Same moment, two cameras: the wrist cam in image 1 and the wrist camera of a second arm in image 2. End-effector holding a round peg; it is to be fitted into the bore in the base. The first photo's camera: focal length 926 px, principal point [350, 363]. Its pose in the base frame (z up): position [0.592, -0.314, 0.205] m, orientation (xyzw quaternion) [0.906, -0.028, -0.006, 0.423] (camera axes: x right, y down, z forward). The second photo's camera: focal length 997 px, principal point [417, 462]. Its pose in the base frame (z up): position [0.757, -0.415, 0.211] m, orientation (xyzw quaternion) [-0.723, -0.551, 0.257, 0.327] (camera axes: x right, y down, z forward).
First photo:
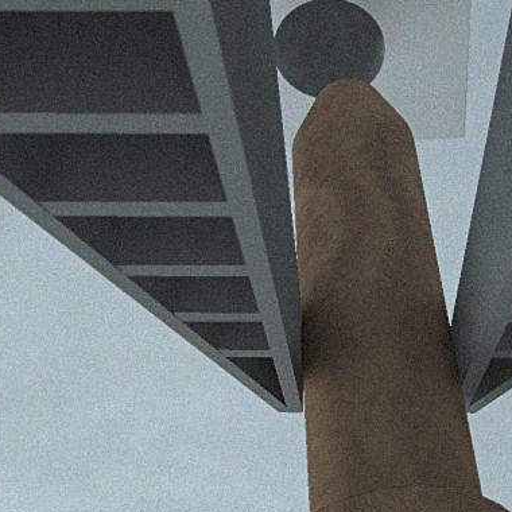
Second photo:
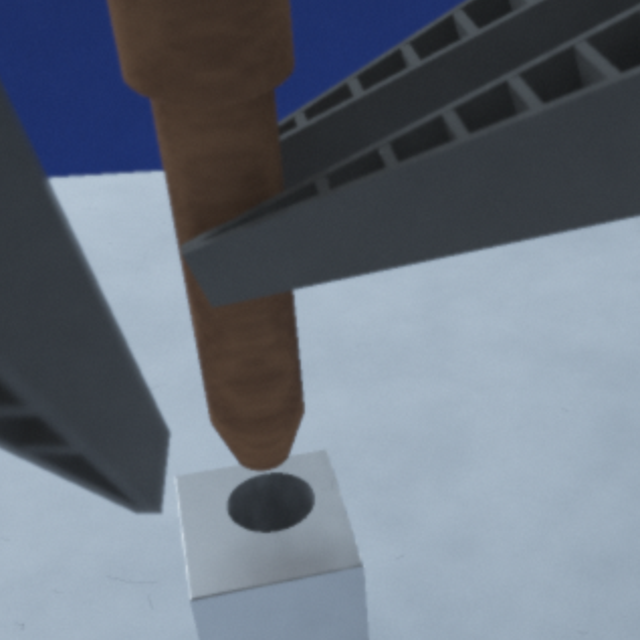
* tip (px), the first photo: [348, 109]
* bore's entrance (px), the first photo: [329, 50]
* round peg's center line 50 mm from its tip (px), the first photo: [374, 326]
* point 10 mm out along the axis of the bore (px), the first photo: [329, 82]
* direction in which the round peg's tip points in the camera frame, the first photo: [-0.07, -0.76, 0.65]
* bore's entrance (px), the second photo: [271, 501]
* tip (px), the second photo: [262, 452]
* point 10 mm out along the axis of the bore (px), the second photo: [266, 469]
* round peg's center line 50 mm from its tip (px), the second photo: [235, 253]
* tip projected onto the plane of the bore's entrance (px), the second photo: [271, 511]
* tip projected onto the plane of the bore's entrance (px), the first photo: [347, 51]

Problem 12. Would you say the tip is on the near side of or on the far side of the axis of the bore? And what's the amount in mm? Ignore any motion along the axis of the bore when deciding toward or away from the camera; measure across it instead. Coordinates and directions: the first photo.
0 mm

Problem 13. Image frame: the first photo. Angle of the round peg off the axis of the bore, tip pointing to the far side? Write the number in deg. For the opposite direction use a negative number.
0

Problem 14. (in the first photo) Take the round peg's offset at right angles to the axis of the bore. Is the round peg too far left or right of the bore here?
right

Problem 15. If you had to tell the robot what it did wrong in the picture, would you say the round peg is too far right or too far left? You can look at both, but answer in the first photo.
I'd say it's too far right.

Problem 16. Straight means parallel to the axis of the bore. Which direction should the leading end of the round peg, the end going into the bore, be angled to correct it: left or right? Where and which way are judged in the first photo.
right

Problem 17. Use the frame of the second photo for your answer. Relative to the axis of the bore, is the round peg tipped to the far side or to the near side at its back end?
near side

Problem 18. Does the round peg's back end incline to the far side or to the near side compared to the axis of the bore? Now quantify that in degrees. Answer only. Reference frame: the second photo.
near side, 3°
